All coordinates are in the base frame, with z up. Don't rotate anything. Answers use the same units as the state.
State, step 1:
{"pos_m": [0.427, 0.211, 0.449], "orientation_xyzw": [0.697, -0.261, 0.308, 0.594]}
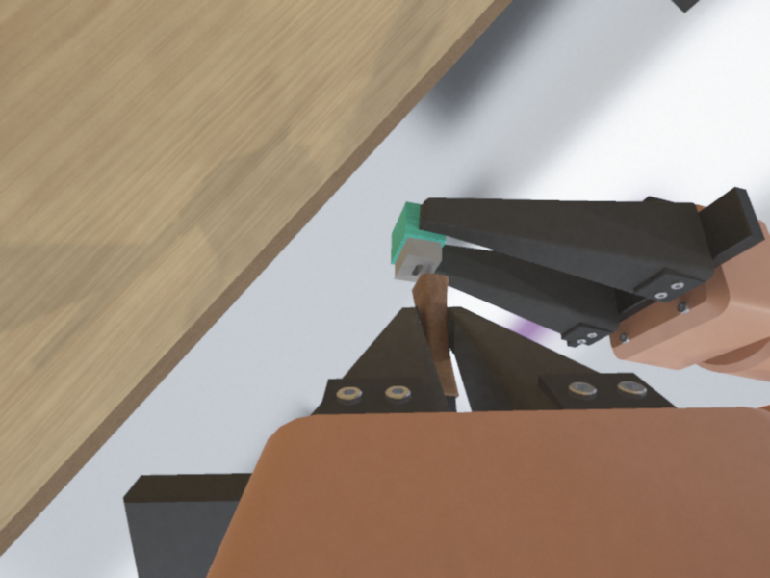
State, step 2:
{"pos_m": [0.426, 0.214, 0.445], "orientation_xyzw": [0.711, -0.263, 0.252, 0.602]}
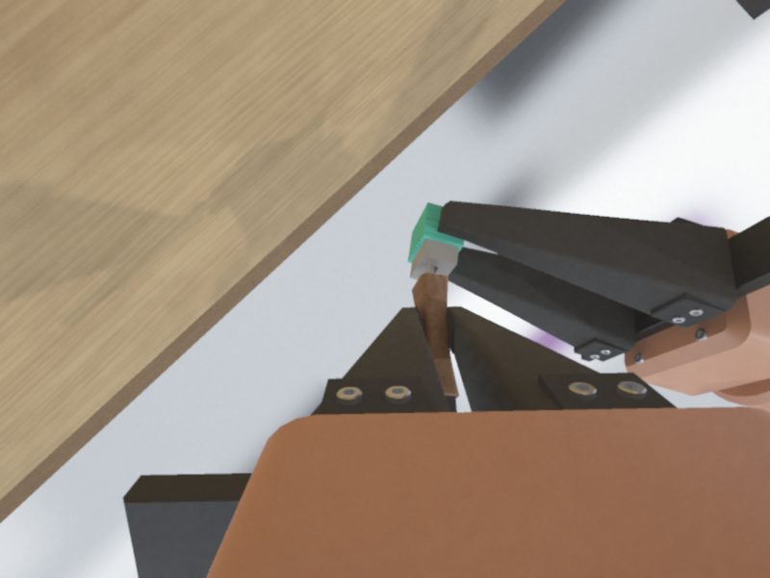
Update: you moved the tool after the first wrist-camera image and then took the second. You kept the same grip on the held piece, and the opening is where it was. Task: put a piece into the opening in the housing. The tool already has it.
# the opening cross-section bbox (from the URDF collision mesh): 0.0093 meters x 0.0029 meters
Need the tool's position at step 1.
[0.427, 0.211, 0.449]
